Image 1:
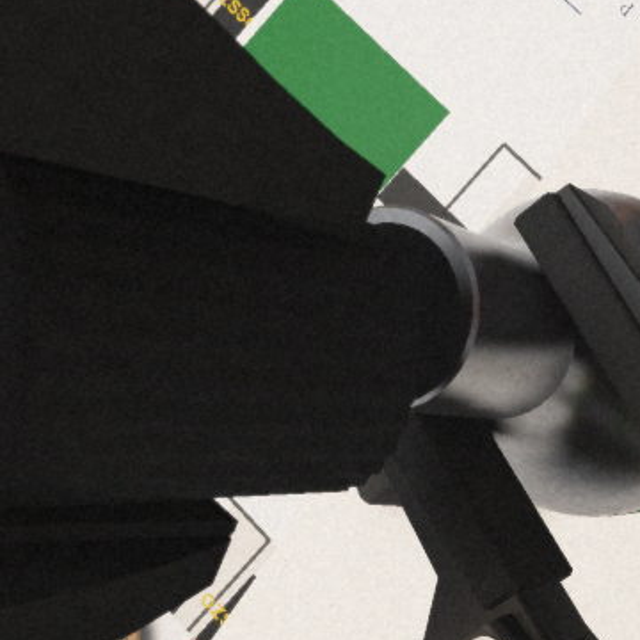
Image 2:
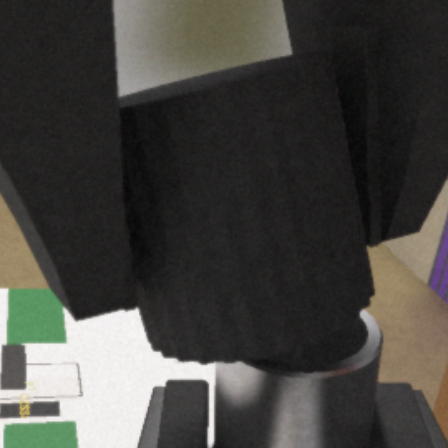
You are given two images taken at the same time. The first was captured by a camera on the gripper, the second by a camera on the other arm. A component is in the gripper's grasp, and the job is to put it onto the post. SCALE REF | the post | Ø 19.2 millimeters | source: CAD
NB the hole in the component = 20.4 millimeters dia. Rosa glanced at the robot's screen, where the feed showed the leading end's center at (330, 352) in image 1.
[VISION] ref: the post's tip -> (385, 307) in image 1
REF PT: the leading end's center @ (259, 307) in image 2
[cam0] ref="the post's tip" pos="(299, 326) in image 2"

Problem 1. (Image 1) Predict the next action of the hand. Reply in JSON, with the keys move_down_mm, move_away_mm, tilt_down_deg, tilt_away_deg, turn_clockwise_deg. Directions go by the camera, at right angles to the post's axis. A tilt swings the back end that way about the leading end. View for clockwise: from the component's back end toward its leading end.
{"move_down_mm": -5.1, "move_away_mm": -1.8, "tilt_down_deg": -4, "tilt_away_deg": -16, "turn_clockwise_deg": 0}
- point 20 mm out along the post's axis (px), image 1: (182, 259)
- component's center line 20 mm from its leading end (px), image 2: (215, 127)
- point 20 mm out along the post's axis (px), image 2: (311, 158)
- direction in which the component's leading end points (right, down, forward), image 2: [0.23, 0.92, 0.31]
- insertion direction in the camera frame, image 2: [-0.03, 0.90, 0.44]
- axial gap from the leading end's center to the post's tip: 3.8 mm
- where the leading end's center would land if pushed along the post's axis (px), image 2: (258, 337)
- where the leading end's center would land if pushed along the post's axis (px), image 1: (362, 357)
